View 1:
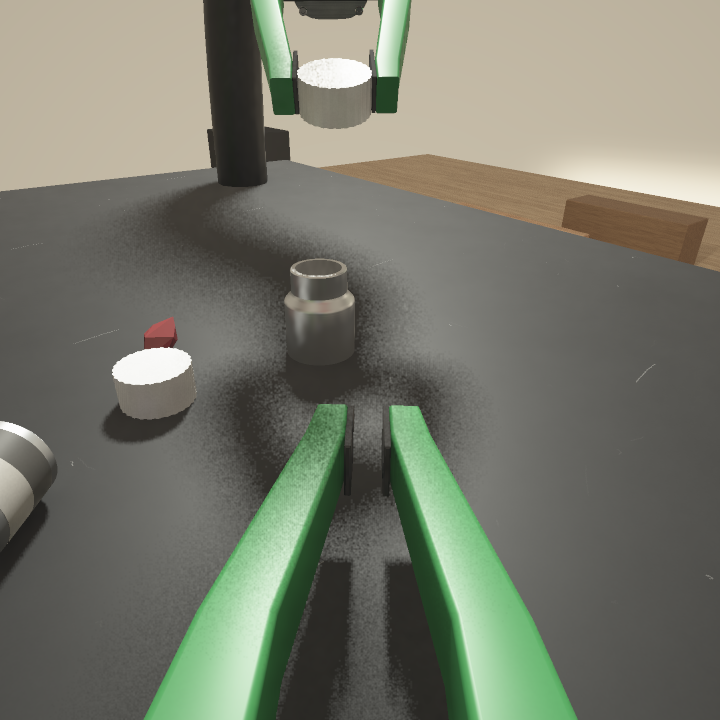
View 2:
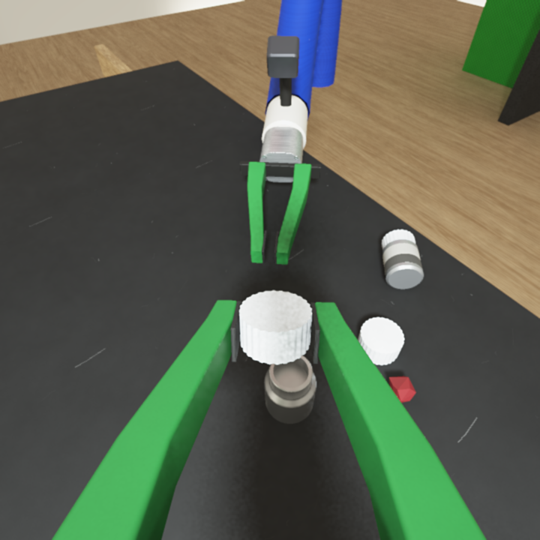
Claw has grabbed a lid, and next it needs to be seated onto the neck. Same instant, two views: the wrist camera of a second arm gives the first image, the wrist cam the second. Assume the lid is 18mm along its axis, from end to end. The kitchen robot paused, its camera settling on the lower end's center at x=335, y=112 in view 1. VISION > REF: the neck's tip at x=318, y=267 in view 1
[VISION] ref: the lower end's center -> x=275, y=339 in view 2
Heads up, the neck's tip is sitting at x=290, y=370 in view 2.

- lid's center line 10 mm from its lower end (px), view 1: x=334, y=90
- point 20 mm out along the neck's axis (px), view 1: x=317, y=228
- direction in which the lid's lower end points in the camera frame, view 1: [-0.01, 0.66, 0.75]
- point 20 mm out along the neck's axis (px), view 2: x=291, y=355
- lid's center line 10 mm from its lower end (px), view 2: x=275, y=323
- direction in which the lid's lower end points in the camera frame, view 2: [0.00, 0.88, 0.48]
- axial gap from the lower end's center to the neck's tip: 70 mm
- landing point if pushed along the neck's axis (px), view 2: x=275, y=398
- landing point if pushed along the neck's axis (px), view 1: x=337, y=255
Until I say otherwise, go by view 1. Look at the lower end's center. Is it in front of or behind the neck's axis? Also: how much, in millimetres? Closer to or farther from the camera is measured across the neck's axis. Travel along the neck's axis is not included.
19 mm behind
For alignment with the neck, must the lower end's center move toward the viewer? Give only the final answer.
yes
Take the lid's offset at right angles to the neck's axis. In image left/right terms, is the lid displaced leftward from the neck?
No
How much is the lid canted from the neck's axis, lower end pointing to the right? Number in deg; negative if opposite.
0.8
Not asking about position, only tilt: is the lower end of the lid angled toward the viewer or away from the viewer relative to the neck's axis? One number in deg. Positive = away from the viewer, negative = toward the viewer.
19.6
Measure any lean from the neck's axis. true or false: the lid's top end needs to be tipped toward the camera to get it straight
false
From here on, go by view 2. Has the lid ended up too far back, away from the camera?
No
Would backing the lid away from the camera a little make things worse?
No
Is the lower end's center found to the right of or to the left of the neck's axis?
left
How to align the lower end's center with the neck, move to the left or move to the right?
right
